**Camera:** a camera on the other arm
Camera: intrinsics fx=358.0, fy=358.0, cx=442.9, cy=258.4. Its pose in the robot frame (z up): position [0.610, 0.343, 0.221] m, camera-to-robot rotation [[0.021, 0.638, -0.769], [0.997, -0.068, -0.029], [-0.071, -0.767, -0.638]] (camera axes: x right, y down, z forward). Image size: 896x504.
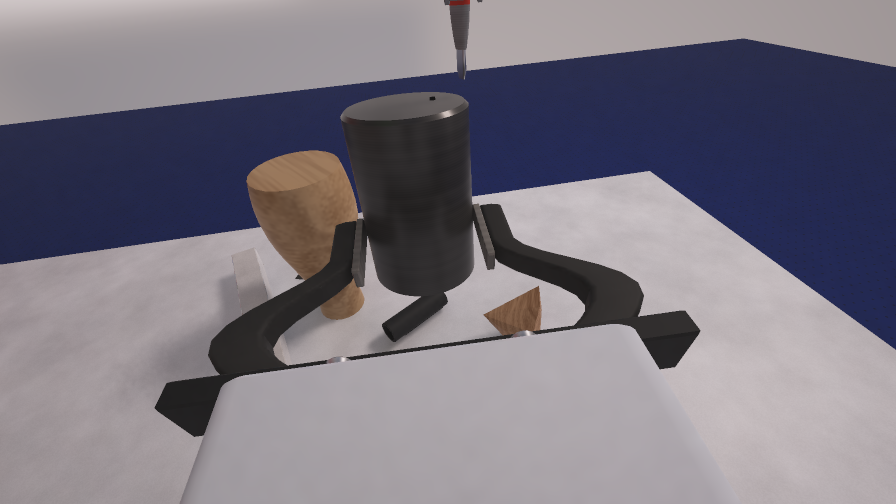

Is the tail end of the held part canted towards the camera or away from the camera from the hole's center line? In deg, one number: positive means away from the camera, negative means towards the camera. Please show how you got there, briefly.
If it were straight, the held part would be seen about 82° from end-on
It's seen about 80° from end-on
Its tail end leans 82 - 80 = 2° towards the camera, so its tip points away from the camera
Final answer: -2
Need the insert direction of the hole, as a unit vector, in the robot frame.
[0.09, 0.01, -1.00]
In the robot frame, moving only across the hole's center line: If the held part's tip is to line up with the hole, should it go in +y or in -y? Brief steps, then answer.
Move right ≈ -8.7 mm, along [0.01, 1.00, 0.01]
Move away from the camera ≈ -1.4 mm, along [-1.00, 0.01, -0.09]
y: -8.7 × 1.0 + -1.4 × 0.01 = -8.7 mm
Final answer: -y
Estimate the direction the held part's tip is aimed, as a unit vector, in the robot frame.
[0.06, 0.00, -1.00]
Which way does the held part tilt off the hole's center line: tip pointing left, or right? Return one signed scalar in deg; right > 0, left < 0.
0
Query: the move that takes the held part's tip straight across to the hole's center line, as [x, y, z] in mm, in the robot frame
[1.3, -8.7, 0.1]
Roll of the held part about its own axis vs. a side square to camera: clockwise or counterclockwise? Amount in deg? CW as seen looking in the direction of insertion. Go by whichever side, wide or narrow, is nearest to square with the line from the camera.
Can't tell exactly from this view: probably between 11° counterclockwise and 39° counterclockwise. I'd look again from closer, or from another side.
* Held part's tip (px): (462, 78)
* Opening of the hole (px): (432, 98)
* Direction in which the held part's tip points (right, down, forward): [0.07, 0.80, 0.59]
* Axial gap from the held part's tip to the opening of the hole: 4.2 mm
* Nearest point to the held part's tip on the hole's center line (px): (430, 82)
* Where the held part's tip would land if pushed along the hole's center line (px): (462, 94)
